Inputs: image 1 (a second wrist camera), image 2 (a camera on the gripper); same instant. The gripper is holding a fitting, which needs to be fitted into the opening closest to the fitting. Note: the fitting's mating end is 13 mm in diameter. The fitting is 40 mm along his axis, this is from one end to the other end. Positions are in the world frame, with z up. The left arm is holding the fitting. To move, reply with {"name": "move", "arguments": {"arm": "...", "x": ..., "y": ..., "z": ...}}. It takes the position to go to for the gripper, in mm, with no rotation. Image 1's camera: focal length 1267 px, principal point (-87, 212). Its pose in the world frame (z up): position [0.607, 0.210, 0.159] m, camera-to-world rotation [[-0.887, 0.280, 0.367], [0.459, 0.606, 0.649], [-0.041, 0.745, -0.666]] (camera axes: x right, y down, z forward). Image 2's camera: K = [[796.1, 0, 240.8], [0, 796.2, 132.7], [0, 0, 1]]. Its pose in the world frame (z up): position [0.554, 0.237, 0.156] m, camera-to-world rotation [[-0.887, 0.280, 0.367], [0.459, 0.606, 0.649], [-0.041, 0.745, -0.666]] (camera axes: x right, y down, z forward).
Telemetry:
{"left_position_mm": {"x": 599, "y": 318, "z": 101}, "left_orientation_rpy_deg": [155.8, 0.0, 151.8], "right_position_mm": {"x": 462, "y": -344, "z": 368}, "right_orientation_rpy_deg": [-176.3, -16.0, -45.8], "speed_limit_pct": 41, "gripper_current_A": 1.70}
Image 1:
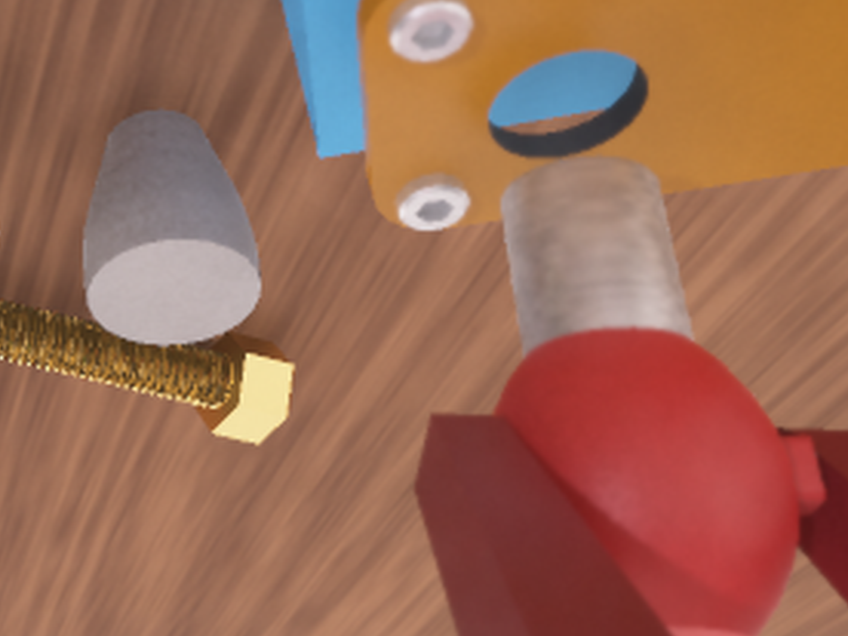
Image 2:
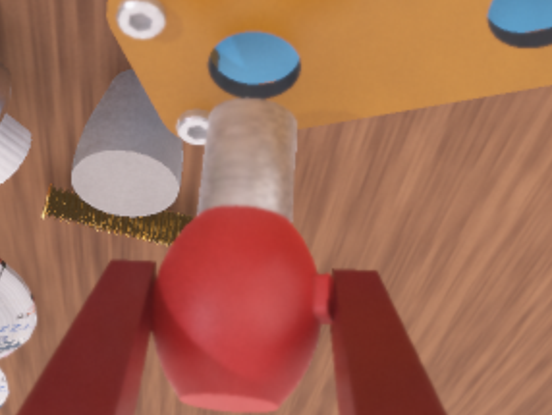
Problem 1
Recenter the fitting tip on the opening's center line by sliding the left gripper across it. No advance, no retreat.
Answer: {"name": "move", "arguments": {"arm": "left", "x": 597, "y": 315, "z": 101}}
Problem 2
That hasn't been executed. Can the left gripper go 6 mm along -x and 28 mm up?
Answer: {"name": "move", "arguments": {"arm": "left", "x": 593, "y": 318, "z": 129}}
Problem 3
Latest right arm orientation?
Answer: [-176.3, -16.0, -45.8]
